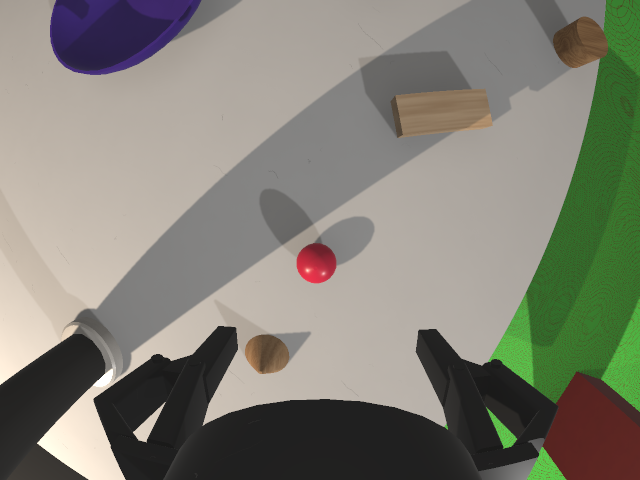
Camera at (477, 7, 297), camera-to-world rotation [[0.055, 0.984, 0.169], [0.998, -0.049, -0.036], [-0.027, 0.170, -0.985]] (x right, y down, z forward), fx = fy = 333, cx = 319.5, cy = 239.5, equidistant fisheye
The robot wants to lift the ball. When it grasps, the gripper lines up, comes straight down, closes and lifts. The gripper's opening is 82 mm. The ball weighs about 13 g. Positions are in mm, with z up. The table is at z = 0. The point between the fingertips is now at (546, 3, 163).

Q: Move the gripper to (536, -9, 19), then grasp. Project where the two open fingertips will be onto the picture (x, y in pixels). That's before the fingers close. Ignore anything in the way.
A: (266, 252) and (361, 253)

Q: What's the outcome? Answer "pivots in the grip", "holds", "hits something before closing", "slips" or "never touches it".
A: holds

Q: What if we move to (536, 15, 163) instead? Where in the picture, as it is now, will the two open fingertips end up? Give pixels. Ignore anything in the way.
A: (261, 318) and (444, 318)

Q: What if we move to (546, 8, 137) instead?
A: (259, 317) and (415, 318)

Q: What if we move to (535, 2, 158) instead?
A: (235, 312) and (414, 315)

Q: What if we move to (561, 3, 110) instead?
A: (262, 322) and (395, 323)
